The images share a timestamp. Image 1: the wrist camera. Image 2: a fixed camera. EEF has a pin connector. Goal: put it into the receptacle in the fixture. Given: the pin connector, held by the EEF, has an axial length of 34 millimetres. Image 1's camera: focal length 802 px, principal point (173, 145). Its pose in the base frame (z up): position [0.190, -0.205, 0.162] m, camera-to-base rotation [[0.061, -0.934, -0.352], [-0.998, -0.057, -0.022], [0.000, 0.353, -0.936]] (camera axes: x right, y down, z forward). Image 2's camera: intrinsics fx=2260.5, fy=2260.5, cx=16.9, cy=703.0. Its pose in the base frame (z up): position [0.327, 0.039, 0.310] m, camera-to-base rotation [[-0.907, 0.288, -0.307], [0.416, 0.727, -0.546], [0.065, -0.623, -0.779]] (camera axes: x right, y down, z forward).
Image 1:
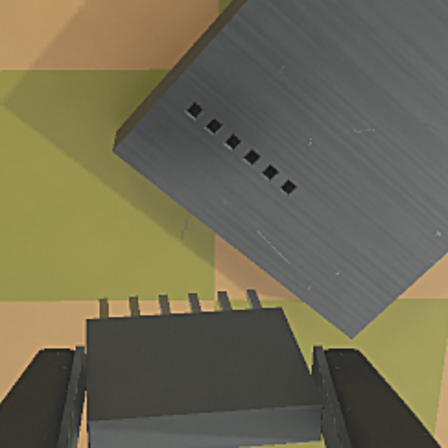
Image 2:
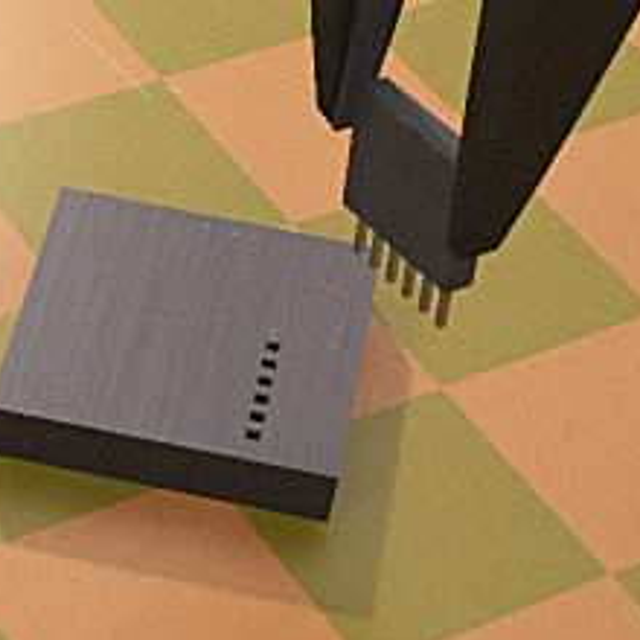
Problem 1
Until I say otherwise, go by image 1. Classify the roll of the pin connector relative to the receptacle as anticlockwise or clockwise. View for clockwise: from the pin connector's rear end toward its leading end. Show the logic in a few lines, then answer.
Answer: Across its leading end, its midline runs from (99, 302) to (255, 293)
Matched to the receptacle, that would run from (116, 255) to (235, 337)
So it's rolled about 41° anticlockwise
Answer: anticlockwise
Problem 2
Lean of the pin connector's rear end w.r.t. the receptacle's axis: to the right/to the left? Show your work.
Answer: Leading end at (177, 297)
30 mm back along its center line: (202, 413)
If it were straight, that would be at (178, 414)
The difference has a component of 23.9 px to the right
At about 7.31 px/mm, that's 23.9 / 7.31 = 3.3 mm
Its rear end leans asin(3.3 / 30) = 6° that way, so its leading end points to the left
Answer: right
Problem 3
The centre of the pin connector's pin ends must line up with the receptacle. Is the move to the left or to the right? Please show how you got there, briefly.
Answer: Leading end at (177, 297), receptacle at (242, 150)
Gap along the axis ≈ 30.4 mm
Pushed straight in, it lands at (177, 219)
Its miss has a component of 72.2 px to the left
Scale that way ≈ 4.91 px/mm
Offset = 72.2 / 4.91 = 14.7 mm
Answer: right
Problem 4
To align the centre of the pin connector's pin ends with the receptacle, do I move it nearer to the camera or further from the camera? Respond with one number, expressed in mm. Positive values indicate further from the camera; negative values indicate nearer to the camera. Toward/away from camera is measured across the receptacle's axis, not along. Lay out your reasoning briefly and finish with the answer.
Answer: Image 1: leading end at (177, 297), receptacle at (242, 150)
Image 2: leading end at (398, 288), receptacle at (263, 389)
Let g be the gap along the axis, d the offset away from image 1's camera, and s the offset to the right in image 1
s ≈ -14.7 mm
In image 1 it looks 22.3 mm out along the axis: 0.37 g + 0.92 d + 0.12 s = 22.3
In image 2 it looks 22.4 mm out along the axis: 0.74 g + 0.49 d + 0.47 s = 22.4
Solving: g = 30.4 mm, d = 13.9 mm
Answer: -13.9
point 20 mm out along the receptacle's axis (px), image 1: (251, 190)
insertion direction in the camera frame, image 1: [0.00, -0.35, 0.94]
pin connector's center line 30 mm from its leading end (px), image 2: (422, 143)
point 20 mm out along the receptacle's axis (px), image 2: (279, 310)
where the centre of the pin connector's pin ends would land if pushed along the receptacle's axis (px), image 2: (367, 409)
